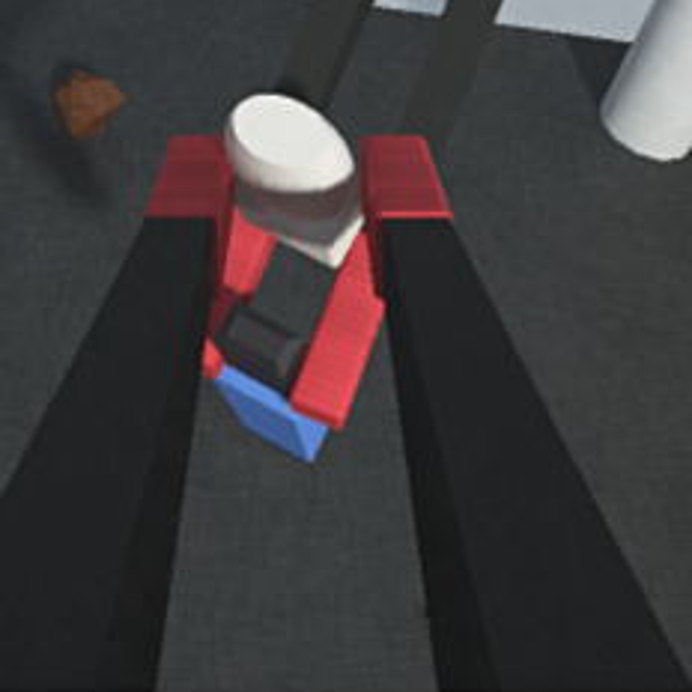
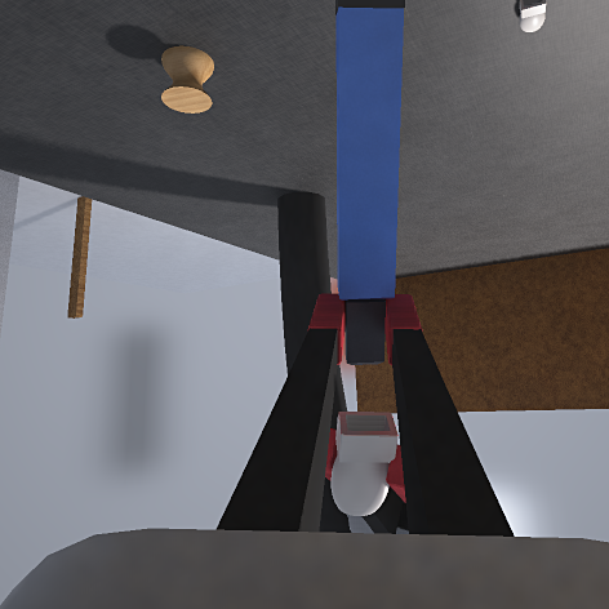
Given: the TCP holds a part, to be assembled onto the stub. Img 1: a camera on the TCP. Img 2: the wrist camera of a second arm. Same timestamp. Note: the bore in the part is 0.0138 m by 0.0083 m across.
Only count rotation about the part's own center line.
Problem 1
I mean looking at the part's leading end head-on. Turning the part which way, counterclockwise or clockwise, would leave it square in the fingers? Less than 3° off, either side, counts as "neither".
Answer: clockwise

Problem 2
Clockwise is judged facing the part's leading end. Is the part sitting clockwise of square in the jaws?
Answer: no

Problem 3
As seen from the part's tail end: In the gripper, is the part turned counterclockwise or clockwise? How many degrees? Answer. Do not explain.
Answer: 29.7° clockwise

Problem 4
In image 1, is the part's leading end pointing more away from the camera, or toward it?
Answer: away
